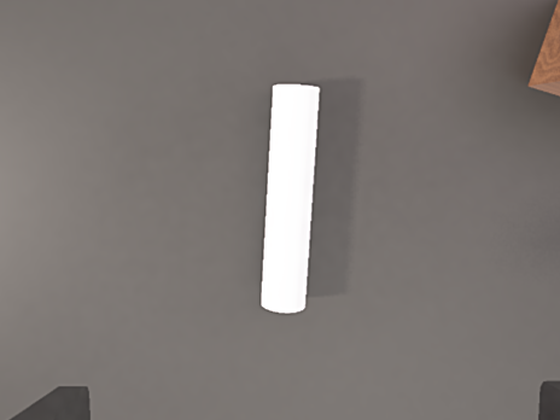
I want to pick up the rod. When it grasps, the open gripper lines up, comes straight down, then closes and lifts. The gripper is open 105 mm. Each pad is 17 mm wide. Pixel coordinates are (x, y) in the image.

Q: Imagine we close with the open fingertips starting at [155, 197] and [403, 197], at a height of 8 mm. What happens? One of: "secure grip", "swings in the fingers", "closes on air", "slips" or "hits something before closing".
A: secure grip
